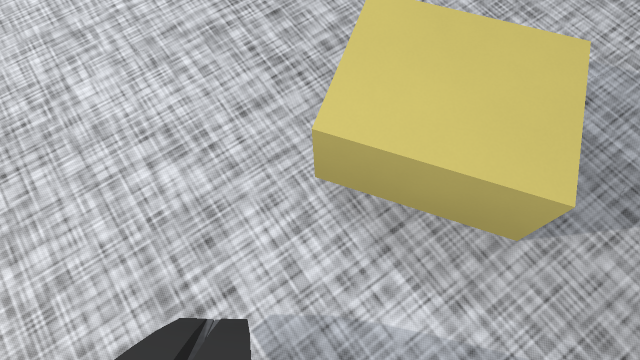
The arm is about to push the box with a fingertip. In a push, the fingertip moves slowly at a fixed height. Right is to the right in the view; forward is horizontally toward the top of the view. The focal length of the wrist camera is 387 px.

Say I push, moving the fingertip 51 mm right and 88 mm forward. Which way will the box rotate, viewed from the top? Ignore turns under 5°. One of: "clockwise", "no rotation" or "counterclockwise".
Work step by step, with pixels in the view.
The push goes from [215, 324] to [379, 68].
In the view, it goes mostly up.
The center of mass is at [442, 114]. Projected to the push's height, it's at [439, 120].
The push's line passes left of the center of mass.
Pushing up, left of the center of mass, turns it clockwise.
Answer: clockwise

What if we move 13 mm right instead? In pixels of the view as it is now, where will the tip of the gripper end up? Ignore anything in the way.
[260, 324]
